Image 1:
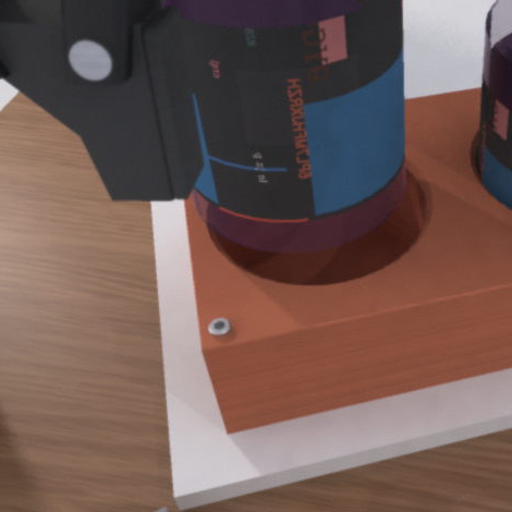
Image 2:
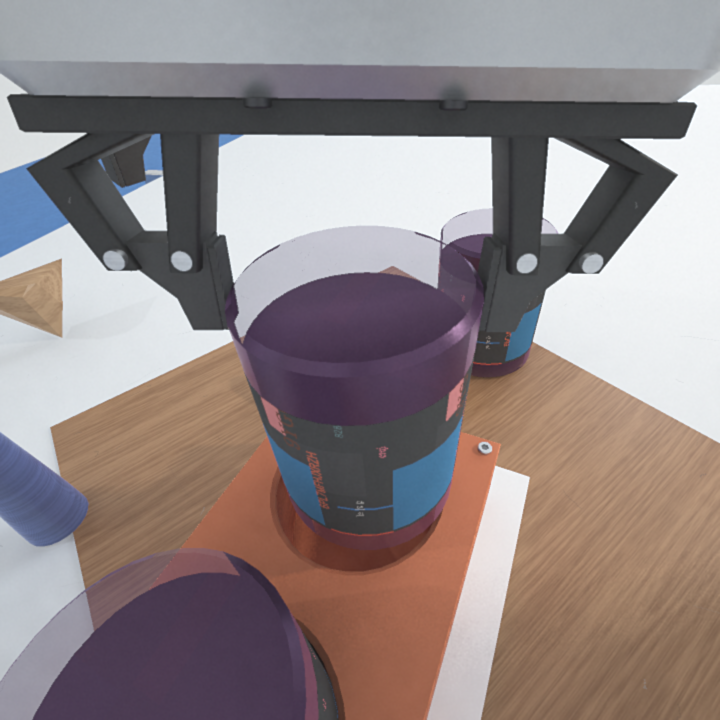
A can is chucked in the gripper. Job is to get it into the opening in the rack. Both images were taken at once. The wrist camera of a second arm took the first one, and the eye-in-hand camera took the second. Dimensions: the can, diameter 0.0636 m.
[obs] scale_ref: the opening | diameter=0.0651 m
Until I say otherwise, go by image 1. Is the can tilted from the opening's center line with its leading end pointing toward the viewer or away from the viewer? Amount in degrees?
toward, 1.6 degrees
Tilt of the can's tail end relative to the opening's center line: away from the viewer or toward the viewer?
away
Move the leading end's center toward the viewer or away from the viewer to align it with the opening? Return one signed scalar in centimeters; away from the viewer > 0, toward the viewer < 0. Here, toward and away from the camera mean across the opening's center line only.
-0.31
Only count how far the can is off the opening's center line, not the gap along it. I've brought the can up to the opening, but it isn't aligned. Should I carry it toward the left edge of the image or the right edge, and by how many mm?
The right edge, 5.1 mm
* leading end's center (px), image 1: (301, 186)
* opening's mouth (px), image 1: (320, 203)
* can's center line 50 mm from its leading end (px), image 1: (282, 36)
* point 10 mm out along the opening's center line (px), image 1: (317, 178)
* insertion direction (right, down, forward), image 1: [-0.01, 0.70, 0.71]
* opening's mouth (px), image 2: (356, 483)
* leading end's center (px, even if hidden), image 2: (368, 469)
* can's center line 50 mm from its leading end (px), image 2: (361, 381)
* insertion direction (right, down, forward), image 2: [0.08, 0.74, 0.67]
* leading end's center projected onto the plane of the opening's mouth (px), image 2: (369, 476)
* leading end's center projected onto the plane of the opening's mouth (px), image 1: (303, 199)
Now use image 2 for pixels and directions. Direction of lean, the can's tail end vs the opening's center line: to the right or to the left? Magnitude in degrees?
right, 0.9 degrees
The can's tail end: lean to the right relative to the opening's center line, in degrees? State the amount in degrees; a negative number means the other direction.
0.9
